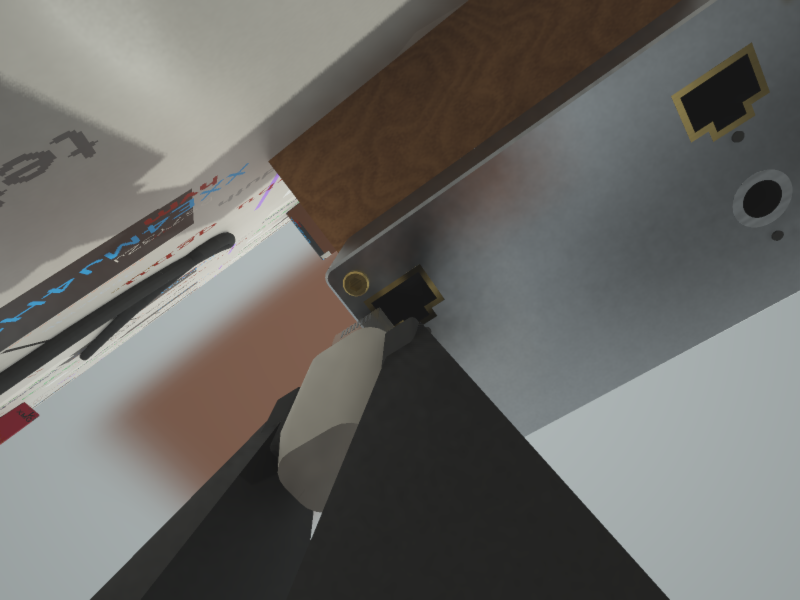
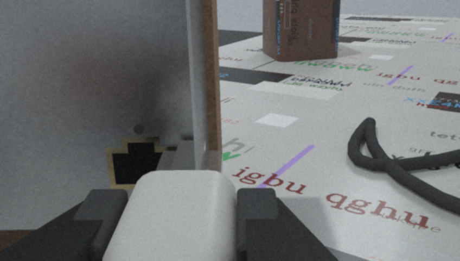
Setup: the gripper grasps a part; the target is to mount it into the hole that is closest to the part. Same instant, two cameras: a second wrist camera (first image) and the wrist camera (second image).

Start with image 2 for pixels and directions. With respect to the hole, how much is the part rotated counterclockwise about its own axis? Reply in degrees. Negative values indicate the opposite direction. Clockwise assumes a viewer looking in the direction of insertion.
-0.7
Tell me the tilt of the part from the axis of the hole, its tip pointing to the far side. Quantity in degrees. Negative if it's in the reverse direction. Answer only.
0.0
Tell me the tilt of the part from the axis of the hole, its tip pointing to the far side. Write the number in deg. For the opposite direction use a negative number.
0.0
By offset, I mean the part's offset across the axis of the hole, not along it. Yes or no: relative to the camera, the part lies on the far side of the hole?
No
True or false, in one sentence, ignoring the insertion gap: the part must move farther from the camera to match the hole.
True, it must move farther from the camera.
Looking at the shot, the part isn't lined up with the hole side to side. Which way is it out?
Right
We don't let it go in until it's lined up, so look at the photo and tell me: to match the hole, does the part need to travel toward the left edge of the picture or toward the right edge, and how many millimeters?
Toward the left edge, 9 mm
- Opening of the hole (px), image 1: (404, 300)
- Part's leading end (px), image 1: (366, 332)
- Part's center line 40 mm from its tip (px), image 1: (337, 469)
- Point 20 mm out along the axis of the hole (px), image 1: (403, 342)
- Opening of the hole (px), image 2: (143, 168)
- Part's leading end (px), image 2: (193, 165)
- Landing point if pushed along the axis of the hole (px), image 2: (194, 162)
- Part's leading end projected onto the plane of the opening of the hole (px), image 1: (367, 330)
